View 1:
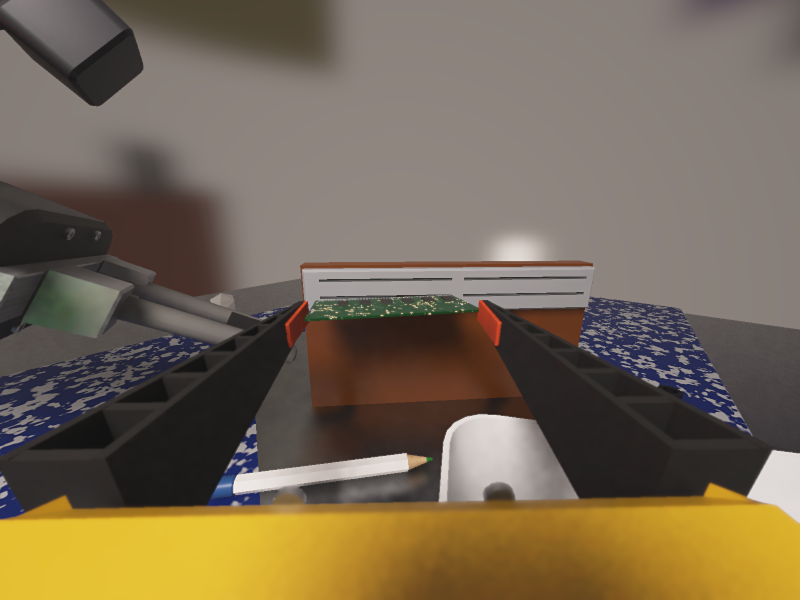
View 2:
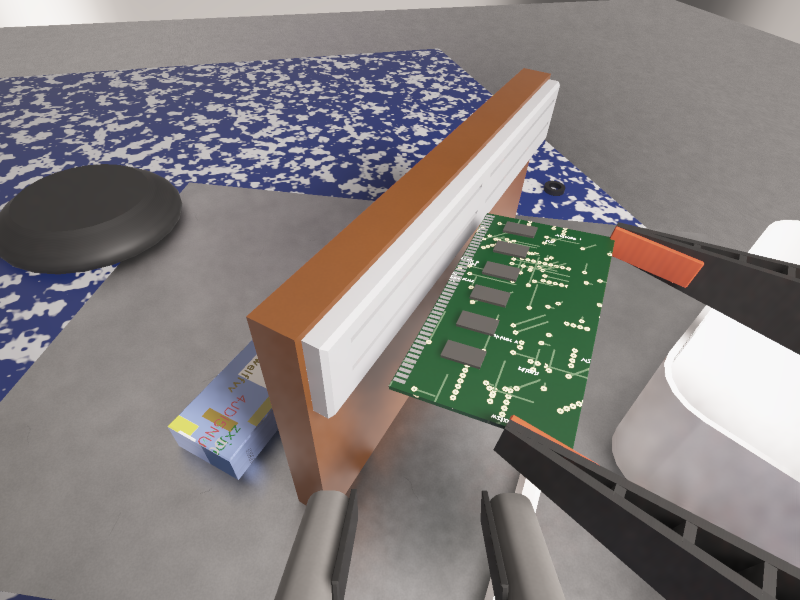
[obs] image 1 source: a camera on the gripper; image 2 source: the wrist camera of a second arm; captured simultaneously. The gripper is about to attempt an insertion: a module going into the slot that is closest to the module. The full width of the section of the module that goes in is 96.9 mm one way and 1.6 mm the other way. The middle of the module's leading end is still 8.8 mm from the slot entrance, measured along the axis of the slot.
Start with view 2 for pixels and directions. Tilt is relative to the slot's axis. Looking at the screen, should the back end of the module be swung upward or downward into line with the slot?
downward
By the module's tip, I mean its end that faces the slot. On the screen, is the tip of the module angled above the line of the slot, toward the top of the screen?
No
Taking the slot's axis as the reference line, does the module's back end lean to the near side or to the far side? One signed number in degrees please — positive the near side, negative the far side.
0
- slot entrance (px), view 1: [387, 296]
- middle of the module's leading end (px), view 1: [385, 298]
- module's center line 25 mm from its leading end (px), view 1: [390, 305]
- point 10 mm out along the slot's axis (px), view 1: [387, 300]
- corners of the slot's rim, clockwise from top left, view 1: [322, 296], [448, 294], [448, 297], [323, 299]
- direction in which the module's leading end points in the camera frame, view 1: [-0.17, -0.18, 0.97]
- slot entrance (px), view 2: [426, 275]
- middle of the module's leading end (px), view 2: [446, 284]
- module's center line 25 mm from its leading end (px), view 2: [516, 302]
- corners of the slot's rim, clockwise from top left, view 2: [475, 212], [475, 216], [356, 365], [356, 361]
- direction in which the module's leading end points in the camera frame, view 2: [-0.91, -0.25, 0.33]
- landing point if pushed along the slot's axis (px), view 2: [424, 275]
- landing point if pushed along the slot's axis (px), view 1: [385, 295]
